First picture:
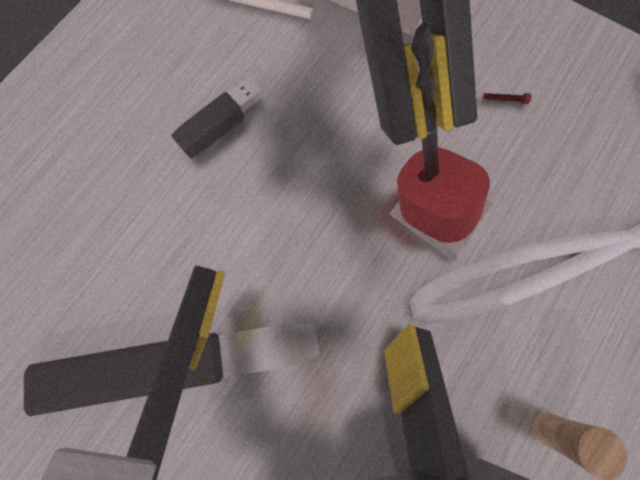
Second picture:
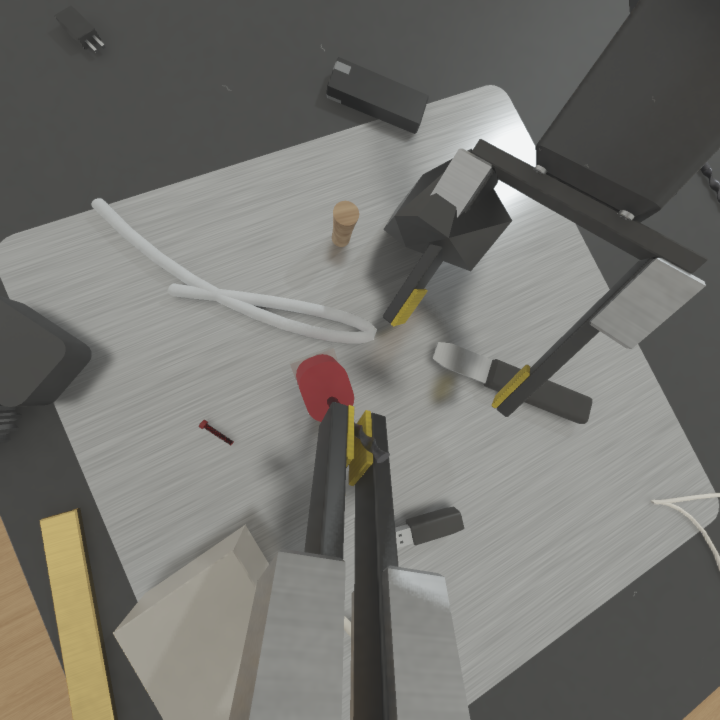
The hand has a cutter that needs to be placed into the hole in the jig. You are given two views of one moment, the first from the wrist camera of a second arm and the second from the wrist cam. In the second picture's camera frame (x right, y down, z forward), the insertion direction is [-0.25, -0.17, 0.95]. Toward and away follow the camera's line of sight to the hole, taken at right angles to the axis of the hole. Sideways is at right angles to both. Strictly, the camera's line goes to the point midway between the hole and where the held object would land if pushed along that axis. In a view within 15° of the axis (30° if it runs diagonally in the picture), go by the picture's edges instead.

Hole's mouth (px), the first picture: (425, 175)
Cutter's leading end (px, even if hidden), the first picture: (432, 172)
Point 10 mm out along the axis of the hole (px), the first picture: (426, 159)
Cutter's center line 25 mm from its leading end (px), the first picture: (428, 129)
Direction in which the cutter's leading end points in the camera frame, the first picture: [0.31, 0.34, 0.89]
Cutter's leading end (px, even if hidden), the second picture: (331, 401)
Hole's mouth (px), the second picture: (332, 402)
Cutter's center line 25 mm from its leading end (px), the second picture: (347, 418)
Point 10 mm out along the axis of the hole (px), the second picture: (336, 409)
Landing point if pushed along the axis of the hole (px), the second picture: (330, 399)
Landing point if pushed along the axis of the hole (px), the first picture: (432, 176)
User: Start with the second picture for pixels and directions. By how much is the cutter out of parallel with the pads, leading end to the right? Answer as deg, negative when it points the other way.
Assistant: -7.6
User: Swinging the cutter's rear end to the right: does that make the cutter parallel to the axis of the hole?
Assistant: No
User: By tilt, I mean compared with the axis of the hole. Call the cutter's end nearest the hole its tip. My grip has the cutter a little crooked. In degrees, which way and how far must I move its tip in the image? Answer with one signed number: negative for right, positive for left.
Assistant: -4.9°
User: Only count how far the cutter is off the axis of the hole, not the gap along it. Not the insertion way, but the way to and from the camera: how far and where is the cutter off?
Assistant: 2.1 mm too close to the camera
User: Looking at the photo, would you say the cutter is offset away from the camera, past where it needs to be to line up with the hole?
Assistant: No
